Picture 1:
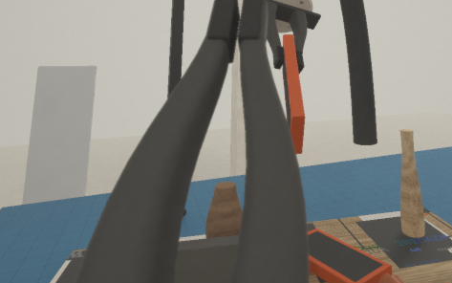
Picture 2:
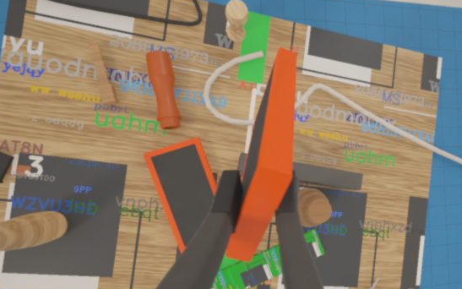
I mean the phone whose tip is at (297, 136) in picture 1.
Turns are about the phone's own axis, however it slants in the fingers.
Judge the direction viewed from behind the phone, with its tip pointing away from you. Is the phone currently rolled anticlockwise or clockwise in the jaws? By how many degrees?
Clockwise, 21 degrees

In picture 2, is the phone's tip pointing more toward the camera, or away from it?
Away

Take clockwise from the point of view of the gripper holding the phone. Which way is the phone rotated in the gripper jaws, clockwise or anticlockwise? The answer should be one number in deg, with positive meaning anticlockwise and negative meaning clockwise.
-21
